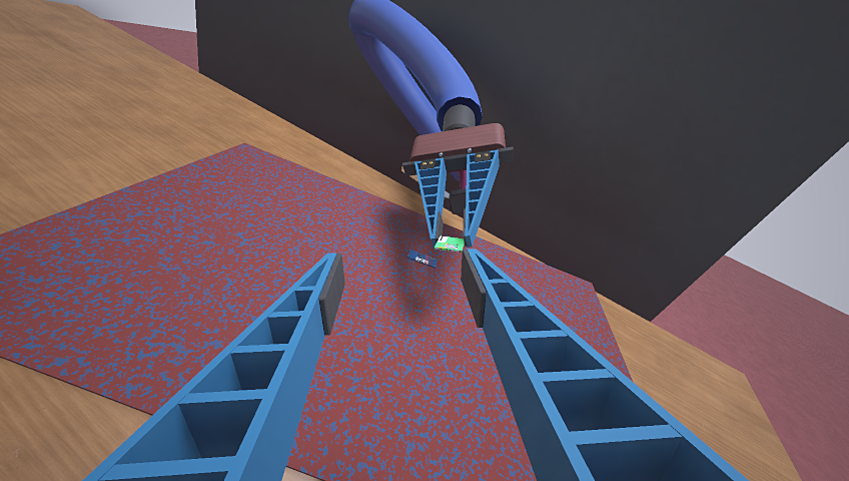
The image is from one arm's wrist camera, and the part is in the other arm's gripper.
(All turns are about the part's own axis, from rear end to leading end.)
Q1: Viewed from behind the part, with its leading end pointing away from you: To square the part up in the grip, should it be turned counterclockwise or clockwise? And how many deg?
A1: clockwise, 12 deg
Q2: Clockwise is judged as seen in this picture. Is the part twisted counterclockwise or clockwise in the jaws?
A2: clockwise
